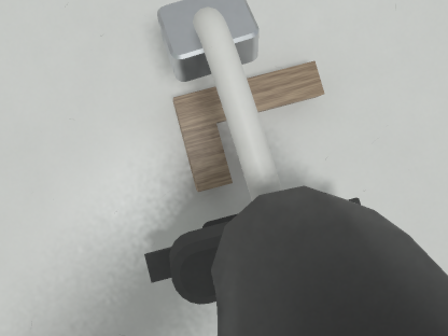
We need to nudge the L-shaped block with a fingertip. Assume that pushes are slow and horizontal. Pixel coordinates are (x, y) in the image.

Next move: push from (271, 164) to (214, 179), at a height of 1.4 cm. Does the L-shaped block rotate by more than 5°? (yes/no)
yes

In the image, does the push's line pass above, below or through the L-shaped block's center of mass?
Below it

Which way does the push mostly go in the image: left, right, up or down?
left
